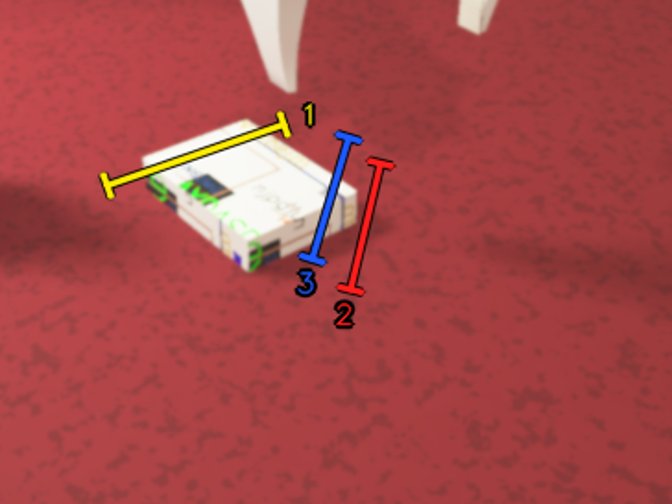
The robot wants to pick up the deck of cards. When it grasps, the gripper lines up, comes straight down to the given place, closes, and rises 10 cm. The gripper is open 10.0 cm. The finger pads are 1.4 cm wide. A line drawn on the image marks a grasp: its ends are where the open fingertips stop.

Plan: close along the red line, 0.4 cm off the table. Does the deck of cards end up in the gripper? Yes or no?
No
